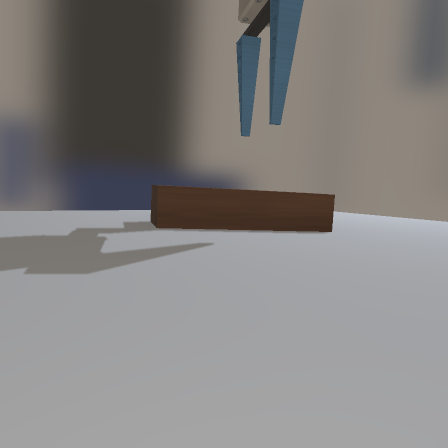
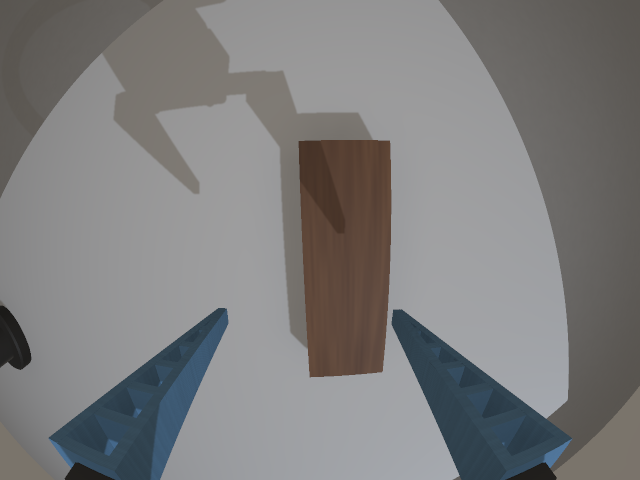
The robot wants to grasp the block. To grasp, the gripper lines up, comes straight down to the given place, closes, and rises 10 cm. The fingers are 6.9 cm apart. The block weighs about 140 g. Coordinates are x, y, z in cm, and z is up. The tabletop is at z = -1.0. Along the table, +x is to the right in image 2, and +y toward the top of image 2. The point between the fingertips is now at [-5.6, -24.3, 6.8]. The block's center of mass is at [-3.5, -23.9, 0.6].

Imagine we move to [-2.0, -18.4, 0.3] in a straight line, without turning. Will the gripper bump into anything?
Yes.
